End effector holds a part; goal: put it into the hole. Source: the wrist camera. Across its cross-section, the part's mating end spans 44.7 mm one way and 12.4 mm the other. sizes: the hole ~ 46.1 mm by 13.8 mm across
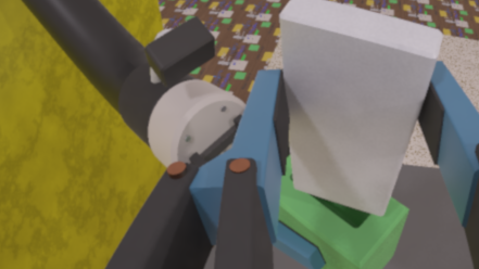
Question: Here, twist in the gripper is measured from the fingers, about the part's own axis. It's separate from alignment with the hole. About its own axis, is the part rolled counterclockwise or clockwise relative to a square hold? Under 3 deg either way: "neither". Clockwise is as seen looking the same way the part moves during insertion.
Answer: Clockwise
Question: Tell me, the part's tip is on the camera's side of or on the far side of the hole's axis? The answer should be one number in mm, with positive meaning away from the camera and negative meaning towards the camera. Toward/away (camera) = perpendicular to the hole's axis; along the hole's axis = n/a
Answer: -5.7
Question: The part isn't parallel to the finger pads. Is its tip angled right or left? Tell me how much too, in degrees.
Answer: Left, 3.9 deg
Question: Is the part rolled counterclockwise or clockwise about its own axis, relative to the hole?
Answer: Counterclockwise
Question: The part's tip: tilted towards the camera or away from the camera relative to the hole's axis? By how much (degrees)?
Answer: Away, 0.9 deg
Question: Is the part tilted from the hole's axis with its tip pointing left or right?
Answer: Left
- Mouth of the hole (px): (329, 193)
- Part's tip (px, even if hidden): (341, 192)
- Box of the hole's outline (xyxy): [287, 160, 374, 230]
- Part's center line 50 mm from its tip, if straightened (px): (341, 130)
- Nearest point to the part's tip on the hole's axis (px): (329, 182)
